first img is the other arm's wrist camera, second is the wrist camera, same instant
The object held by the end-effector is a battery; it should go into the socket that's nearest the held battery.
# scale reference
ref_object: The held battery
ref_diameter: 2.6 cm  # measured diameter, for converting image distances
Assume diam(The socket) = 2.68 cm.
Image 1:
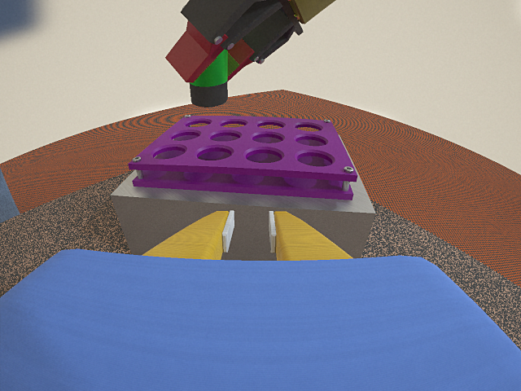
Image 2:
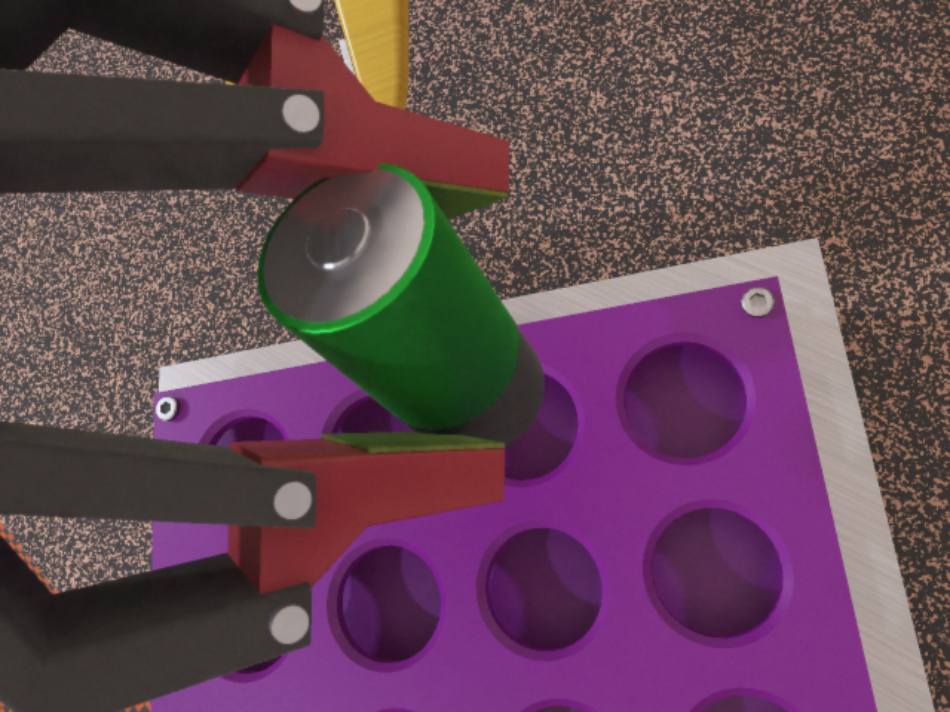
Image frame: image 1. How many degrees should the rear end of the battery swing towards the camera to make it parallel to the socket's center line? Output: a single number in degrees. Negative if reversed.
-14
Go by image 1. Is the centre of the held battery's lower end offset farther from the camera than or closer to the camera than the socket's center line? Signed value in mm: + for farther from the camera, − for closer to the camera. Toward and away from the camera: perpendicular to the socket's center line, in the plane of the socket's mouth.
1
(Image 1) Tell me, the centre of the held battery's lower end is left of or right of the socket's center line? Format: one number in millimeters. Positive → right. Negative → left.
-1
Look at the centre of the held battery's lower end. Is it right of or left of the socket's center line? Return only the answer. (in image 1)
Left
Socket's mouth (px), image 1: x=214, y=152
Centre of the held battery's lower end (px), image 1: x=209, y=99
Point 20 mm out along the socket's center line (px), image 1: x=212, y=127
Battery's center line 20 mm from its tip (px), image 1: x=208, y=73
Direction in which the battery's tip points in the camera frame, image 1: [-0.05, 0.69, 0.72]
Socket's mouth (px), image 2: x=520, y=422
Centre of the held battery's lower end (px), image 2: x=477, y=391
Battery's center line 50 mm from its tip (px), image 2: x=340, y=241
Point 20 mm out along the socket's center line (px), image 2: x=499, y=409
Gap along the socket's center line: 41 mm
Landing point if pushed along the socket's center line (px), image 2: x=525, y=422
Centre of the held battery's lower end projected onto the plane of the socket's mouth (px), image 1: x=212, y=151
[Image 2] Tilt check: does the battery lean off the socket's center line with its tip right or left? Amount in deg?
Right, 5°
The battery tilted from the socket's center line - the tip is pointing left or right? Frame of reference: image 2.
Right
